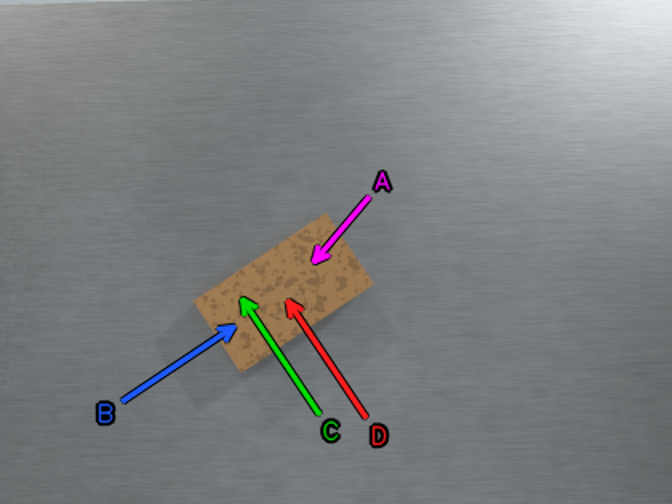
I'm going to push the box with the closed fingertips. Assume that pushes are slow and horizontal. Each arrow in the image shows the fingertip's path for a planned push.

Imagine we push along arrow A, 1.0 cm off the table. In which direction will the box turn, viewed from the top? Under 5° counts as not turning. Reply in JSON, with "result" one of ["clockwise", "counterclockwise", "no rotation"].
{"result": "no rotation"}
